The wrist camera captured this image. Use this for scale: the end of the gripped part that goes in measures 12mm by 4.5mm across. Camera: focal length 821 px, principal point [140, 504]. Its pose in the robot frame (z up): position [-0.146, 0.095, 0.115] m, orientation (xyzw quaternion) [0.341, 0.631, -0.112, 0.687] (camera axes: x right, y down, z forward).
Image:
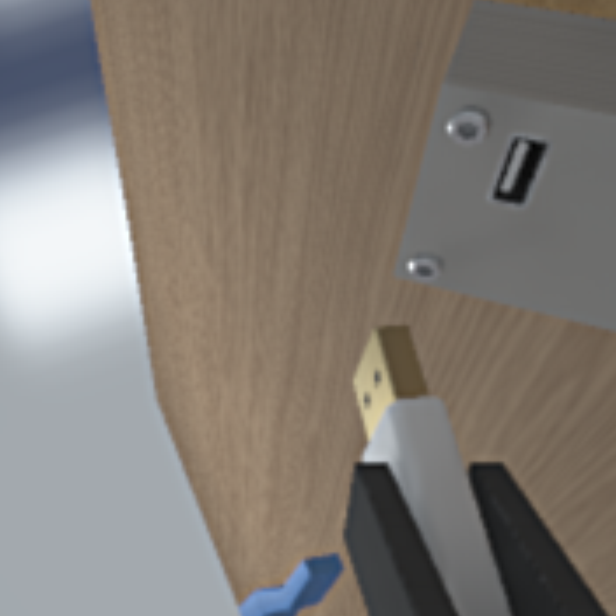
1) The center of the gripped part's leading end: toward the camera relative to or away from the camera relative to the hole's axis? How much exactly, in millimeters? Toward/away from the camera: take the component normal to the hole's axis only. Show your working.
Tip at [379, 352], hole at [518, 172]
Gap along the axis ≈ 42.1 mm
Pushed straight in, it lands at [459, 132]
Its miss has a component of 27.6 px toward the camera
Scale that way ≈ 5.5 px/mm
Offset = 27.6 / 5.5 = 5.0 mm
=> 5.0 mm toward

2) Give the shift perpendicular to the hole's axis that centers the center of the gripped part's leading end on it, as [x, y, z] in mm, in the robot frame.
[6.4, 5.4, -7.6]

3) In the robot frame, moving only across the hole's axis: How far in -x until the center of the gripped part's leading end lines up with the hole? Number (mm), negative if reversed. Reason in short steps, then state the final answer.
Move right ≈ 10.2 mm, along [0.15, 0.64, -0.75]
Move away from the camera ≈ 5.0 mm, along [0.98, -0.22, 0.00]
x: 10.2 × 0.15 + 5.0 × 0.98 = 6.4 mm
=> -6.4

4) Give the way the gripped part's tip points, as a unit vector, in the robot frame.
[-0.19, -0.96, -0.21]

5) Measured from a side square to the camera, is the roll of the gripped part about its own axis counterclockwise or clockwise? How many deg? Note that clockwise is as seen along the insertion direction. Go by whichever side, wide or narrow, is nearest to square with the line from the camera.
23 degrees clockwise

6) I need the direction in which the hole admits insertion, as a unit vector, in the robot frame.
[-0.17, -0.73, -0.66]

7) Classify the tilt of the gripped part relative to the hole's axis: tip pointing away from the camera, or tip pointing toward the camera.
away

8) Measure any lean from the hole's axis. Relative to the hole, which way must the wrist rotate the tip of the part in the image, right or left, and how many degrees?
Right, 29 degrees

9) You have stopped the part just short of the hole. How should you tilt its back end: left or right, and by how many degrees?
Left, 29°

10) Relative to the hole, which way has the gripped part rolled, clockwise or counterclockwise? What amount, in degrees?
6 degrees clockwise

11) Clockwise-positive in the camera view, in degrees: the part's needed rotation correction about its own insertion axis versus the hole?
-6°
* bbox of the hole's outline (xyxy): [491, 136, 549, 205]
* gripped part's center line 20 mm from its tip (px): [416, 483]
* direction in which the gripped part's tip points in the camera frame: [-0.10, -0.89, 0.44]
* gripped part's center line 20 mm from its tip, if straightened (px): [332, 478]
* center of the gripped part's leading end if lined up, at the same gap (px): [446, 393]
